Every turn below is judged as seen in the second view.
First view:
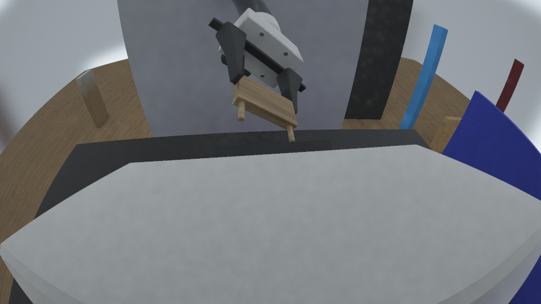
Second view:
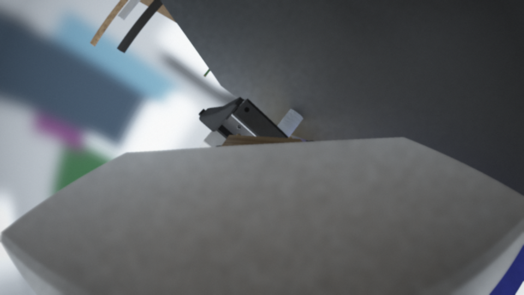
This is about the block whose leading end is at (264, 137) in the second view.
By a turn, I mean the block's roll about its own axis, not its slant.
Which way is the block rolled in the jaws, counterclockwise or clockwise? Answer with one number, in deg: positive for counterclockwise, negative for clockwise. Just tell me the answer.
-7
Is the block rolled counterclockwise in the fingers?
no
